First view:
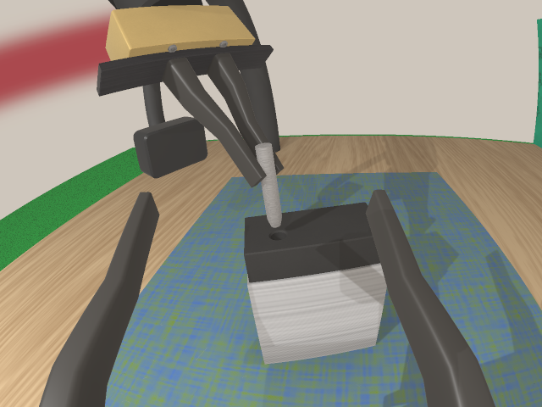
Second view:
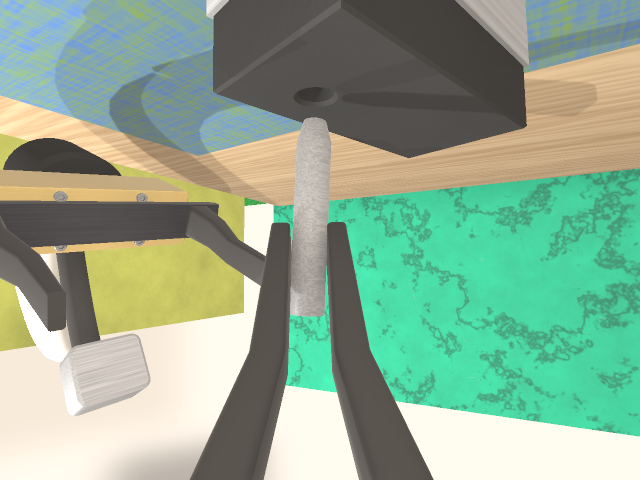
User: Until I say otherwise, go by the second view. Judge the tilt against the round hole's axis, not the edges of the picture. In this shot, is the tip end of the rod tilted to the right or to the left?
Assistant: It's tilted to the right.
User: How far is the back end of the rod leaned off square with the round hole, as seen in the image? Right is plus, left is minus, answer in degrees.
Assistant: -3°
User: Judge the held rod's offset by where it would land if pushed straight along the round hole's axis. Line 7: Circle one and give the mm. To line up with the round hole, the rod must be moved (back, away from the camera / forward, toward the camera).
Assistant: Back, away from the camera, 1 mm
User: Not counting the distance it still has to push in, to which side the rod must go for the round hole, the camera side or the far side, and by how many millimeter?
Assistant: To the far side, 1 mm.
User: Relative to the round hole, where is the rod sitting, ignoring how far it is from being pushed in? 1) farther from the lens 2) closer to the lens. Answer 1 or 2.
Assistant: 2
